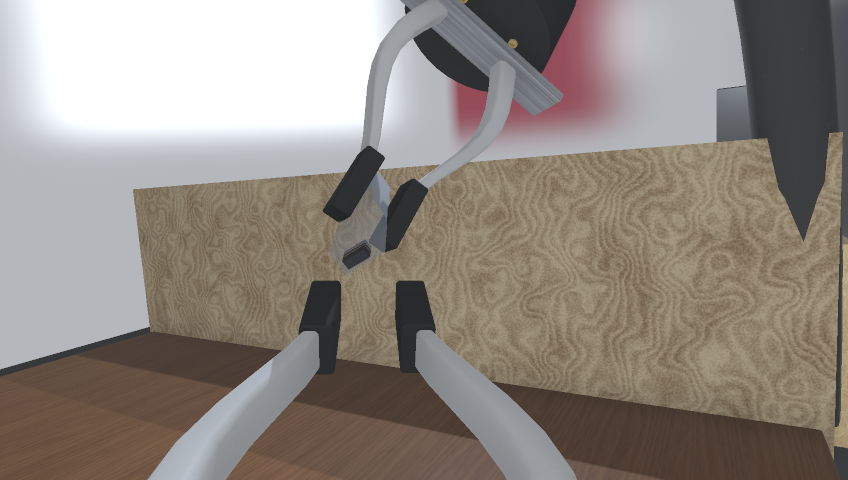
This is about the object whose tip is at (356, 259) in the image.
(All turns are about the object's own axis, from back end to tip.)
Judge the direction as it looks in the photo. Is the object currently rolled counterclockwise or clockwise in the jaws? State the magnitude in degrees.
Clockwise, 19 degrees
